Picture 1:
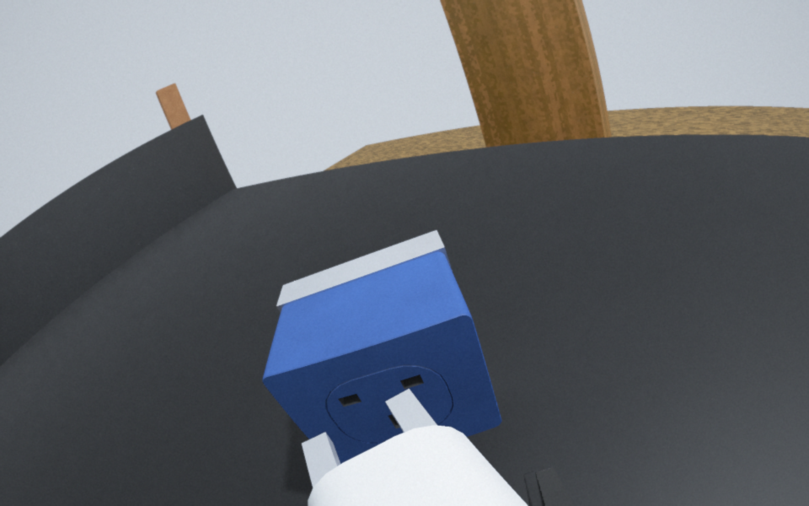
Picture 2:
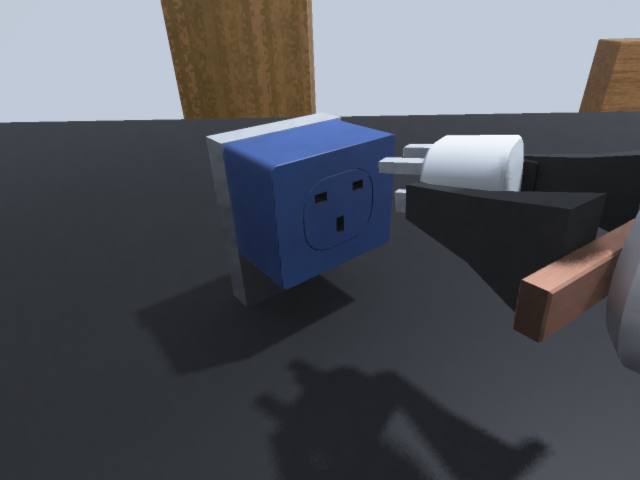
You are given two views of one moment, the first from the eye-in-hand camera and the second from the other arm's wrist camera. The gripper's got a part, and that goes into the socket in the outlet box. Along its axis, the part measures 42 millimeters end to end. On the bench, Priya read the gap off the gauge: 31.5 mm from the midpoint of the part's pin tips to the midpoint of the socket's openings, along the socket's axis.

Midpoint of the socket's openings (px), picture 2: x=340, y=210
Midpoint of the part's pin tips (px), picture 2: x=395, y=181
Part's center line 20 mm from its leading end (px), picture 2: x=446, y=185
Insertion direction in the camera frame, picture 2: [-0.61, -0.37, 0.70]
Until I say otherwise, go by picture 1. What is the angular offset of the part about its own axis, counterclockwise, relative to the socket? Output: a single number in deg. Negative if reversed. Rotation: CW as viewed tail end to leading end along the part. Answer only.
-1
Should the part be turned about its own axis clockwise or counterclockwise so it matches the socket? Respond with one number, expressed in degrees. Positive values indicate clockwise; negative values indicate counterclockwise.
-1
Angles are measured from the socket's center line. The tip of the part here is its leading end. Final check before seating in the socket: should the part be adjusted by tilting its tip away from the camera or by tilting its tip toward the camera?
It should be adjusted by tilting its tip 13° toward the camera.
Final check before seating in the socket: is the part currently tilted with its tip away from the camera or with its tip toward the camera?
It is tilted with its tip 13° away from the camera.
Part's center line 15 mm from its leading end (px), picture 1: x=394, y=486
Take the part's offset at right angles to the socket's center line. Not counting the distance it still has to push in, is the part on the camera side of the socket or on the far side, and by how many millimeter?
On the camera side, 22.2 mm.
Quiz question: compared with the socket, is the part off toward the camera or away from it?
Toward it
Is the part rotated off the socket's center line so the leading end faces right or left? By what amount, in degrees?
Left, 16 degrees
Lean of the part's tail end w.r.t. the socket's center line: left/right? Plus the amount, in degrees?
Right, 16 degrees
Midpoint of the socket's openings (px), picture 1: x=390, y=408
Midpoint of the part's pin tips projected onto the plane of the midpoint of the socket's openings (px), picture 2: x=342, y=162
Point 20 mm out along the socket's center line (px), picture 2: x=370, y=225
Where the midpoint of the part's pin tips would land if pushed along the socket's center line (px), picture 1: x=369, y=363
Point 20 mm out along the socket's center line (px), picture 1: x=395, y=455
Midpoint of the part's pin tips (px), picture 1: x=373, y=446
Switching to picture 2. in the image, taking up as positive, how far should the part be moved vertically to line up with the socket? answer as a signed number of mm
-20.1 mm
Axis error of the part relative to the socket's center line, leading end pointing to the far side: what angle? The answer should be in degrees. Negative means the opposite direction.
-13
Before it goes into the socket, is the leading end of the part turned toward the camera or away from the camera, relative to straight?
toward
